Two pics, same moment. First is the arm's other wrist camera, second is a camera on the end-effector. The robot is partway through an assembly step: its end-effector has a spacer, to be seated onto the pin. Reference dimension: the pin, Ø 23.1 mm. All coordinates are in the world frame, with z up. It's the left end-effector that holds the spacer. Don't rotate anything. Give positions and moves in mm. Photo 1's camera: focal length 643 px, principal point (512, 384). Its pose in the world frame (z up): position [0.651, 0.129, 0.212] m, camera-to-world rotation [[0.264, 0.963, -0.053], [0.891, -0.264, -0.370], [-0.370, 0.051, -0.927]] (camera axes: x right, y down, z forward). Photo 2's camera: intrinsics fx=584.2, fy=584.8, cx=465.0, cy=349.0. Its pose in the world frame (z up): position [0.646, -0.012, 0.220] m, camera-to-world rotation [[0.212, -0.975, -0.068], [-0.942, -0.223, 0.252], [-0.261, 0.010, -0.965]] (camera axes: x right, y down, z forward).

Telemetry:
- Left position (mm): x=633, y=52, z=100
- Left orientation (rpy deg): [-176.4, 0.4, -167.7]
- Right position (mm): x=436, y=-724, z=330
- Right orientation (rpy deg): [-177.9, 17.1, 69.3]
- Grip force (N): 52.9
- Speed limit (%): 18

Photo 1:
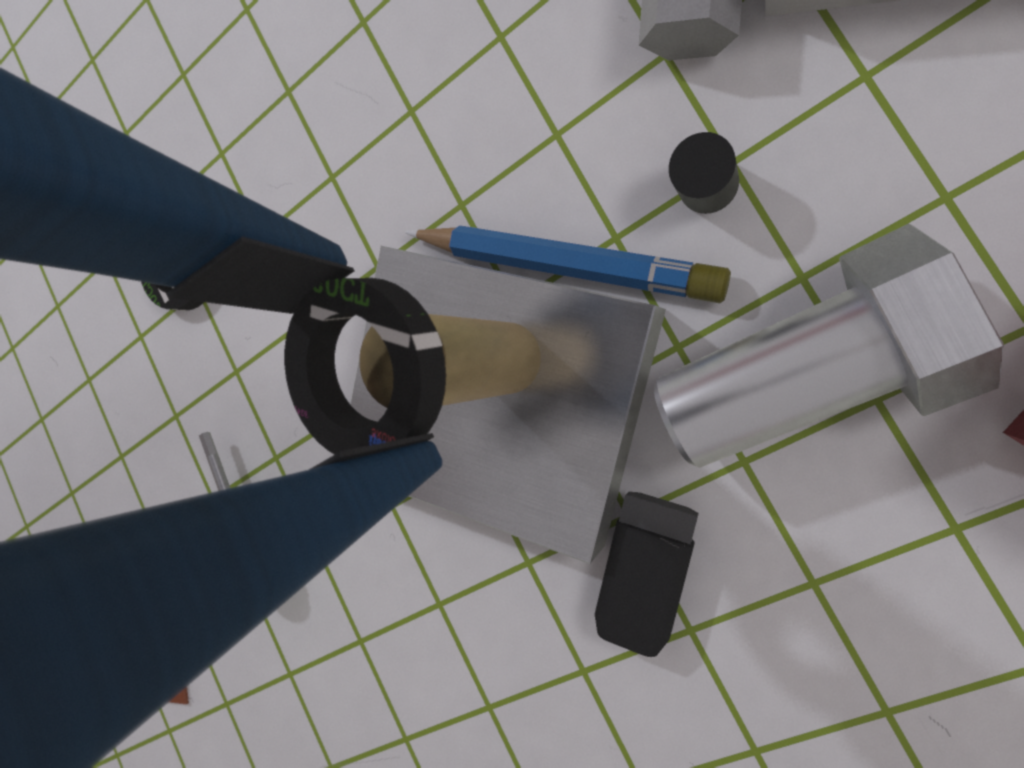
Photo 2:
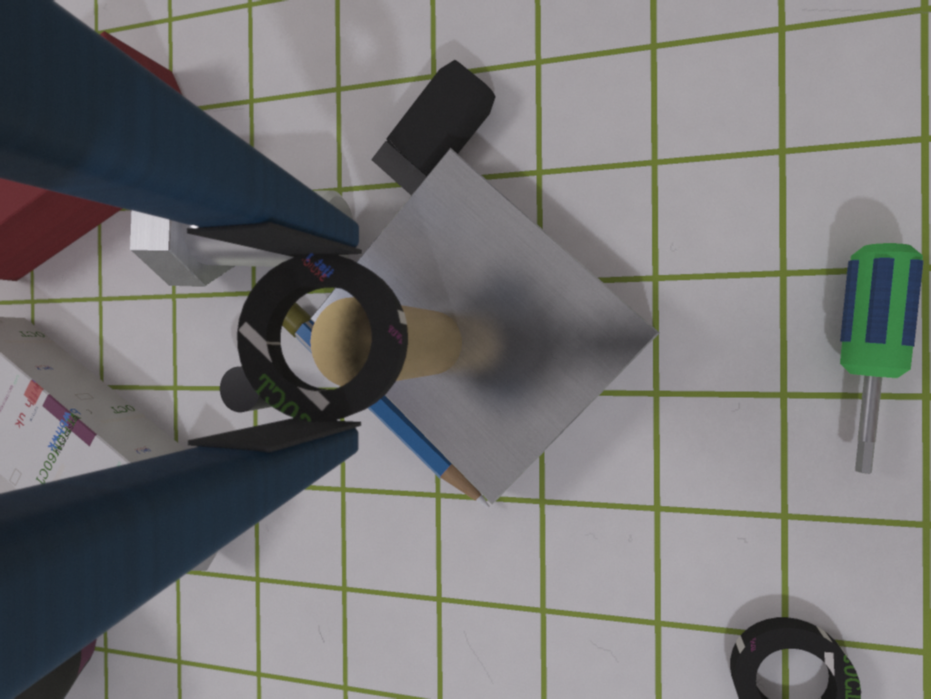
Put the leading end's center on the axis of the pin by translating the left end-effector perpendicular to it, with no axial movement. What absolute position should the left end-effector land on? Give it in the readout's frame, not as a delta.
x=632, y=52, z=100
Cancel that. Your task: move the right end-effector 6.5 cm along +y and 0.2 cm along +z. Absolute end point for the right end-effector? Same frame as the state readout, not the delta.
x=436, y=-659, z=332
